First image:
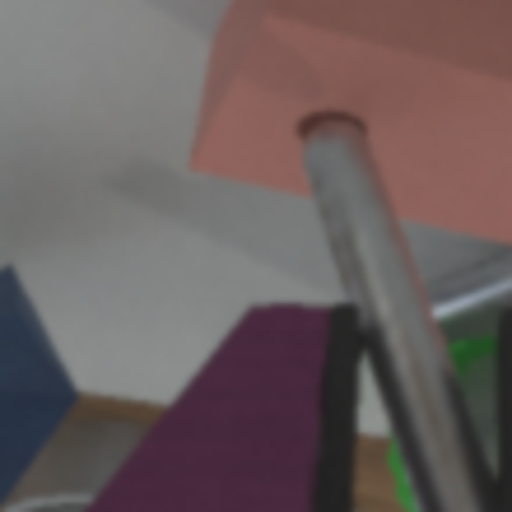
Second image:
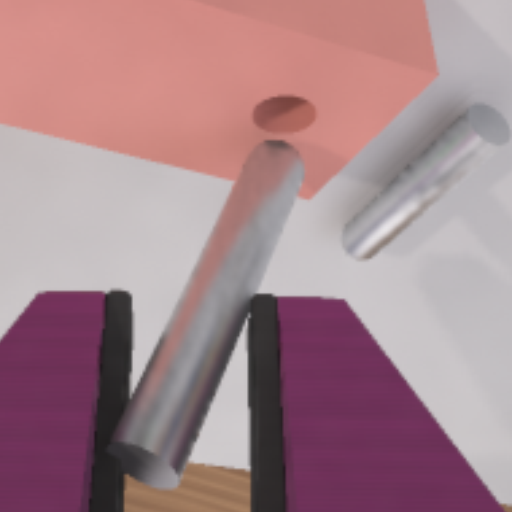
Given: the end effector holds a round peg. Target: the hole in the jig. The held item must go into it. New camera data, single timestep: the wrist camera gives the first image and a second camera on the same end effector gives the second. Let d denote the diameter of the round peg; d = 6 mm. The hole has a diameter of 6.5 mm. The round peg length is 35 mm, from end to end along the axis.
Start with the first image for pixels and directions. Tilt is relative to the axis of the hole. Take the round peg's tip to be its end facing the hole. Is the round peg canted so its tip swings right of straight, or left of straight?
Left
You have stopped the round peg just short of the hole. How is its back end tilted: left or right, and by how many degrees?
Right, 22.1°
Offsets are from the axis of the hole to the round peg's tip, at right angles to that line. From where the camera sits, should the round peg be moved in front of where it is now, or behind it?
behind
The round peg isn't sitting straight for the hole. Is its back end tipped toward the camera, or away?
Away
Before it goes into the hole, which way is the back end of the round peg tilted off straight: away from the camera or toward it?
The back end is tilted 5.8° away from the camera.
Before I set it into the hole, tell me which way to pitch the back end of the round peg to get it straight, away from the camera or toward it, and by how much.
Toward the camera by 5.8°
